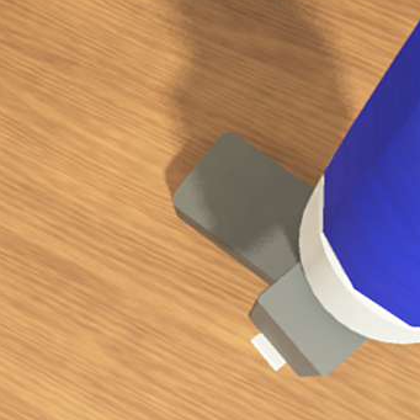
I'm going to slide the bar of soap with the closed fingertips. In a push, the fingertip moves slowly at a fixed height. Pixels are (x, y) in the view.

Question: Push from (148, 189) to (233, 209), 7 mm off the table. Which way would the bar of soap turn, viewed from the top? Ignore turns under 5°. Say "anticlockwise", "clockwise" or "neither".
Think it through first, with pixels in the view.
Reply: In the view, it goes mostly right.
The center of mass is at (256, 212).
The push's line passes through the center of mass.
Pushing right, through the center of mass, slides it with almost no turn.
Answer: neither
